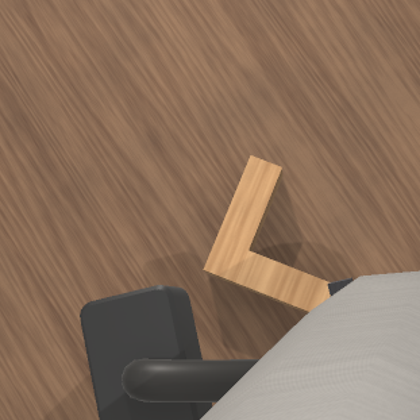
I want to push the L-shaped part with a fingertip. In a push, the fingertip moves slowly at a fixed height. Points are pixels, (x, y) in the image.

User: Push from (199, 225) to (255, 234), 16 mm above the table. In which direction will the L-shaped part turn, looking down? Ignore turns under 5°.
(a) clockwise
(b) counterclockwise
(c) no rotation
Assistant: a
